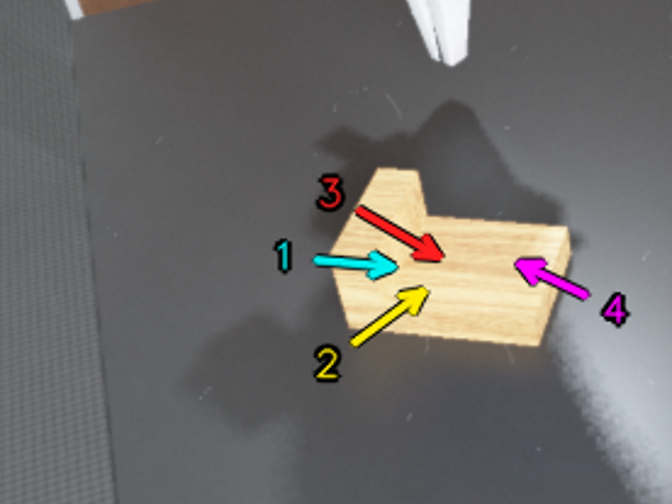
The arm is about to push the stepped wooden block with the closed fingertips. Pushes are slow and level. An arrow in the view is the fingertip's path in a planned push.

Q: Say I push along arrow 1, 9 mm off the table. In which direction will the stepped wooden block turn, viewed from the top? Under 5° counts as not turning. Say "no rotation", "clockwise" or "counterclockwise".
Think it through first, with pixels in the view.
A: The push goes from (317, 260) to (392, 266).
In the view, it goes mostly right.
The center of mass is at (439, 265). Projected to the push's height, it's at (440, 272).
The push's line passes through the center of mass.
Pushing right, through the center of mass, slides it with almost no turn.
Answer: no rotation
